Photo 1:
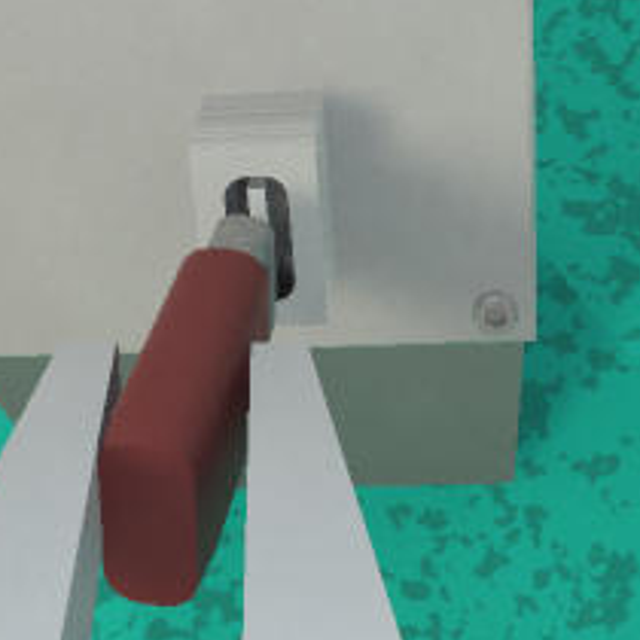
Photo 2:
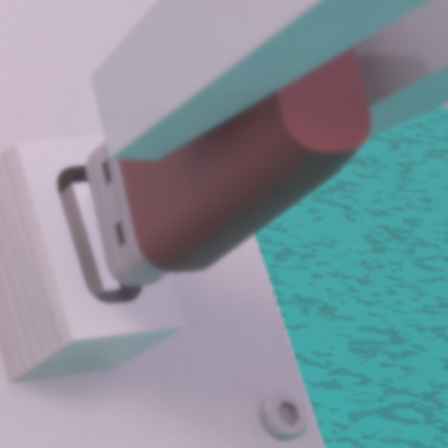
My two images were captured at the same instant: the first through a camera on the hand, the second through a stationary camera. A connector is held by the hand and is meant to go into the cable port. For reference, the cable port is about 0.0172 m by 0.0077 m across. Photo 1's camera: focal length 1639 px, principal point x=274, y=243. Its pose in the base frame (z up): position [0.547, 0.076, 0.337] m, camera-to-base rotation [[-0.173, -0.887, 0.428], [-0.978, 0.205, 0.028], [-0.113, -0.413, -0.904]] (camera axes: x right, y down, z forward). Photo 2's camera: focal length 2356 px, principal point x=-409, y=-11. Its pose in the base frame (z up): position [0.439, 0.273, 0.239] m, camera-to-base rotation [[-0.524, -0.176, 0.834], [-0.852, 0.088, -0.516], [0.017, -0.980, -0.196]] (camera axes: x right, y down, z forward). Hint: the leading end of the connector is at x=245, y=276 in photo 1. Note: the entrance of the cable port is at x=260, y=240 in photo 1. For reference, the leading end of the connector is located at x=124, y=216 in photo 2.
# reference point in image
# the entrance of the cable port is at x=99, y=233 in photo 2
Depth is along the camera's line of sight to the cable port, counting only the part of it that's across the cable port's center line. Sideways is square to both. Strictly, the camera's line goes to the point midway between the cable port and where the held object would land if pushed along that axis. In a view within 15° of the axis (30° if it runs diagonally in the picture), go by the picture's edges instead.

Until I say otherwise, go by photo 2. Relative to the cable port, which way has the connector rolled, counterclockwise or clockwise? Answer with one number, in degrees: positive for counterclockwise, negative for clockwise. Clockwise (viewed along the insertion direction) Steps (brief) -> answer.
Across its tip, its midline runs from x=109, y=148 to x=139, y=286
Matched to the cable port, that would run from x=103, y=149 to x=145, y=285
So it's rolled about 5° clockwise
=> -5
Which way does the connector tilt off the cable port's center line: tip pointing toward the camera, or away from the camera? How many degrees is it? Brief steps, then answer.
If it were straight, the connector would be seen about 37° from end-on
It's seen about 31° from end-on
Its tail end leans 37 - 31 = 6° toward the camera, so its tip points away from the camera
=> 6° away
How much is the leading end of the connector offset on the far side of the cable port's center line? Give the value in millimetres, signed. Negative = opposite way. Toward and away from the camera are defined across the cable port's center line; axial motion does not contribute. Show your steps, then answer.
Photo 2: tip at x=124, y=216, cable port at x=99, y=233
Photo 1: tip at x=245, y=276, cable port at x=260, y=240
Let g be the gap along the axis, d the offset away from photo 2's camera, and s the offset downward in photo 2
s ≈ 0.1 mm
In photo 2 it looks 3.4 mm out along the axis: 0.59 g + 0.81 d = 3.4
In photo 1 it looks 4.4 mm out along the axis: 0.48 g - 0.55 d + 0.68 s = 4.4
Solving: g = 7.5 mm, d = -1.3 mm
=> -1.3
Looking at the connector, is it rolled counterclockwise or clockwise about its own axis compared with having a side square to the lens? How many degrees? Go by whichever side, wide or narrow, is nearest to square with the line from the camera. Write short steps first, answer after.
Across its tip, its midline runs from x=109, y=148 to x=139, y=286
Square to the camera, that would run from x=75, y=161 to x=173, y=273
So it's rolled about 33° clockwise
=> 33° clockwise
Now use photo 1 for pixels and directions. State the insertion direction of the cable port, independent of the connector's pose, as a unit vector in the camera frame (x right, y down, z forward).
[0.08, -0.48, 0.87]
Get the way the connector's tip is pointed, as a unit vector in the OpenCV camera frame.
[0.18, -0.49, 0.85]
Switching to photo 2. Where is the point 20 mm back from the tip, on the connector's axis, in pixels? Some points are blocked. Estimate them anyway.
x=198, y=154
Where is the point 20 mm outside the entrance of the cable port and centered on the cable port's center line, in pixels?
x=186, y=169
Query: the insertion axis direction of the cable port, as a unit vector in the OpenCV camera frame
[-0.30, 0.44, 0.85]
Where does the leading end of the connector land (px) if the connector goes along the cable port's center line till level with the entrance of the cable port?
x=92, y=239
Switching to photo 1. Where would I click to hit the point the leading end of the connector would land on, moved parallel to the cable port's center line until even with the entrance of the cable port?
x=251, y=245
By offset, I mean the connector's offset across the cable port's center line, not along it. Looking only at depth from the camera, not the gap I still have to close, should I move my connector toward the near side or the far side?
Toward the near side.
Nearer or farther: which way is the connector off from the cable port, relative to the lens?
Farther
